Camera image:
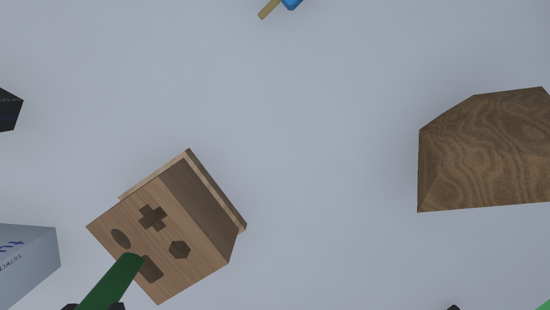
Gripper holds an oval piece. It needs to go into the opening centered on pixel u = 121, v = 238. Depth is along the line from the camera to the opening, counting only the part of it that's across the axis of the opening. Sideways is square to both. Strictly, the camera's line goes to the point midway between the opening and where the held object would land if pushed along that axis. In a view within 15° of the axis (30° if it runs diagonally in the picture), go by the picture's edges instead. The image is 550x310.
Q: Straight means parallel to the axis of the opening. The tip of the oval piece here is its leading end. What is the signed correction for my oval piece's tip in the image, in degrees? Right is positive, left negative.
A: 2°

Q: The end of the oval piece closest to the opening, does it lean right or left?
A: It leans left.

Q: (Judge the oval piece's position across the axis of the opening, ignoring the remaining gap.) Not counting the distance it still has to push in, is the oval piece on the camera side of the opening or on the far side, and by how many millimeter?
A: On the far side, 4 mm.

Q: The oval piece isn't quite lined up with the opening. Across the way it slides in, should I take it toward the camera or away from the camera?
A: toward

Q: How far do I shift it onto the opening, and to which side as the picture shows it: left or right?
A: 12 mm to the left

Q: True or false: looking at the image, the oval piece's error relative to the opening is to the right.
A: True

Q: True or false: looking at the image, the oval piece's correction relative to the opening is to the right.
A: False

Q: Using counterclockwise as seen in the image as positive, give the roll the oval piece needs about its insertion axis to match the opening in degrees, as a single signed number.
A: -29

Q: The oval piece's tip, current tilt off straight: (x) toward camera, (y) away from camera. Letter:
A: y

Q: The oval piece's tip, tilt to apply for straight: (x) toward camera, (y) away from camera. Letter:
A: x

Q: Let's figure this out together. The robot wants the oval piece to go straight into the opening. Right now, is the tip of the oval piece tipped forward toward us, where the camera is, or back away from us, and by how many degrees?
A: Back away from us, 14 degrees.
